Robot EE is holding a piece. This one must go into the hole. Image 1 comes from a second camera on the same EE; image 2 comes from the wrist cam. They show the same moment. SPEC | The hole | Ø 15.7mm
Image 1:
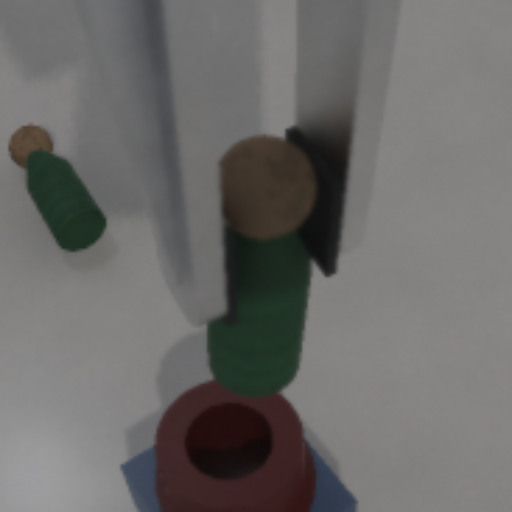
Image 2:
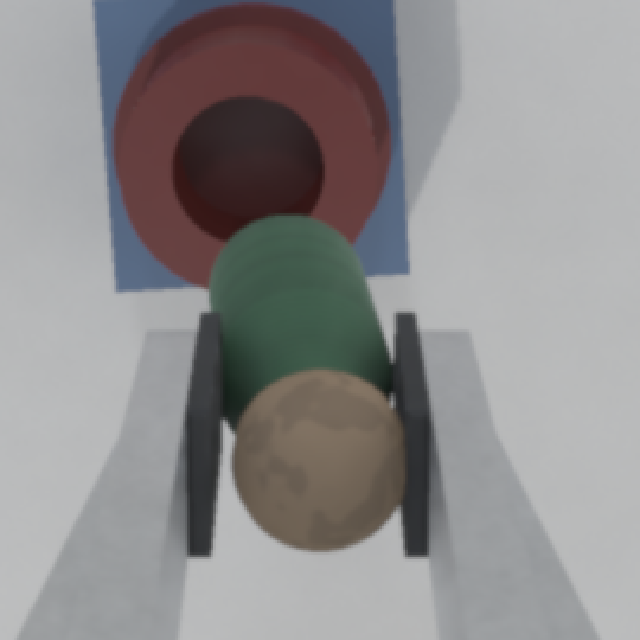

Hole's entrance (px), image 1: (228, 440)
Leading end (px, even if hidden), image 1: (253, 359)
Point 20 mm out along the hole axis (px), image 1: (219, 380)
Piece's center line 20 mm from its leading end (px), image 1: (258, 277)
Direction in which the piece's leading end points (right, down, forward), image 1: [-0.05, 0.62, 0.78]
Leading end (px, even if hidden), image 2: (286, 289)
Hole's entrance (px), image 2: (248, 171)
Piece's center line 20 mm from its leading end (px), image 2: (302, 369)
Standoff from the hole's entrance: 28.3 mm
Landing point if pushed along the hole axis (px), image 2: (289, 215)
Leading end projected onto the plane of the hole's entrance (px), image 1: (263, 448)
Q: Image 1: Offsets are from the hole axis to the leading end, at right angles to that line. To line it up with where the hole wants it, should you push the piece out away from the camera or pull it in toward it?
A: Push out
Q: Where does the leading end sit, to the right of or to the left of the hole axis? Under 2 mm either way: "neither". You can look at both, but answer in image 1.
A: Right
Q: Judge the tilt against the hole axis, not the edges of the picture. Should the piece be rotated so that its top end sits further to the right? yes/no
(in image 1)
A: no
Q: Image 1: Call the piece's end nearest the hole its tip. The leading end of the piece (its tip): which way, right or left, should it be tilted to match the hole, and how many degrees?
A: Right, 5°
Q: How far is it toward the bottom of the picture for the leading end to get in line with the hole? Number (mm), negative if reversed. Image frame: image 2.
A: -4.7
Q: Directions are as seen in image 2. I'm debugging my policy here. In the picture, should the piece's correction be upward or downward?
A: Upward
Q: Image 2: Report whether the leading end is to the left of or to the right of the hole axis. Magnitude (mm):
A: 4.3 mm right
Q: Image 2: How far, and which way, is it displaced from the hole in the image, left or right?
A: 4.3 mm right
